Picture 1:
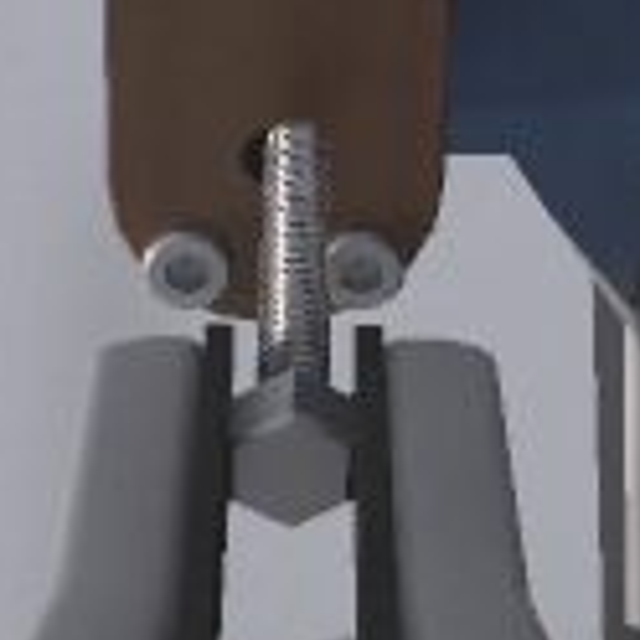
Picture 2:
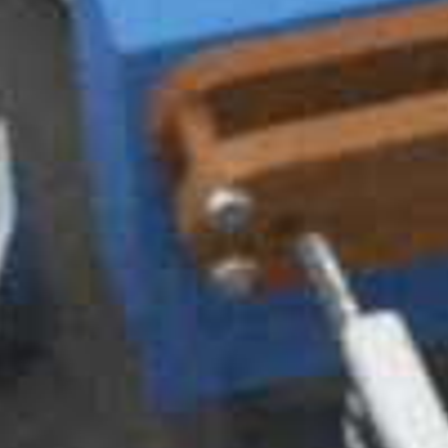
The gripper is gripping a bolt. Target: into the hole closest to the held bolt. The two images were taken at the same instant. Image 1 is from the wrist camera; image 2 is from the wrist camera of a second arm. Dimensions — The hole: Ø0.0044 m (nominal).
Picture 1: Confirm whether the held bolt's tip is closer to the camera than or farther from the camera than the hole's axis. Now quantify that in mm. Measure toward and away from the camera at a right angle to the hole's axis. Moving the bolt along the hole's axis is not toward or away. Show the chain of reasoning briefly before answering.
Picture 1: tip at [297, 144], hole at [273, 157]
Picture 2: tip at [311, 244], hole at [286, 227]
Let g be the gap along the axis, d the offset away from picture 1's camera, and s the offset to the right in picture 1
s ≈ 1.5 mm
In picture 1 it looks -0.8 mm out along the axis: 0.52 g + 0.85 d - 0.01 s = -0.8
In picture 2 it looks 3.4 mm out along the axis: 0.7 g - 0.19 d + 0.69 s = 3.4
Solving: g = 2.7 mm, d = -2.6 mm
=> 2.6 mm closer
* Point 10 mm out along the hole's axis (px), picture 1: [270, 245]
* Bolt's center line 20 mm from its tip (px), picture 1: [293, 340]
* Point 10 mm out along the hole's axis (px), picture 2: [308, 277]
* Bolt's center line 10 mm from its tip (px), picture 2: [334, 295]
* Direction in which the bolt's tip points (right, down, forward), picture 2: [-0.27, -0.57, 0.77]
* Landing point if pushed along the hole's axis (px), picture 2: [306, 231]
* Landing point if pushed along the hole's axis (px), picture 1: [297, 123]
